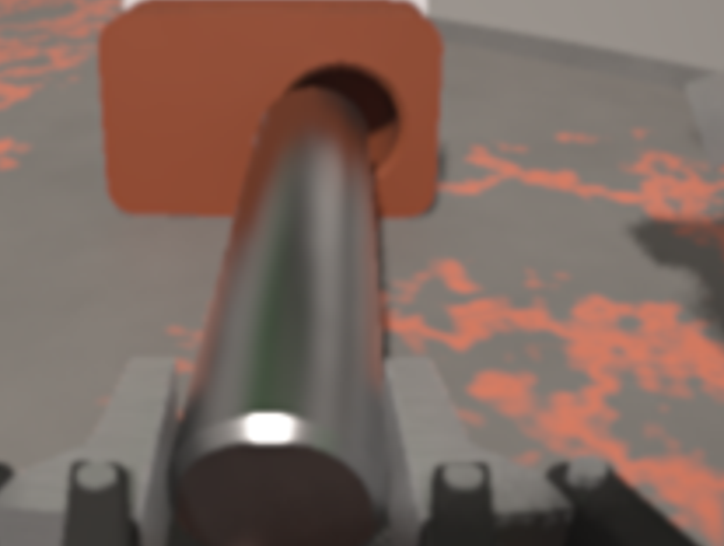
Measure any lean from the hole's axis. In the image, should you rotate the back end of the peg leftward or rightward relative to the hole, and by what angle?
Rightward, 3°
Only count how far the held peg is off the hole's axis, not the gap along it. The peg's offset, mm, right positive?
-7.9 mm
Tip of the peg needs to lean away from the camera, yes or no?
Yes
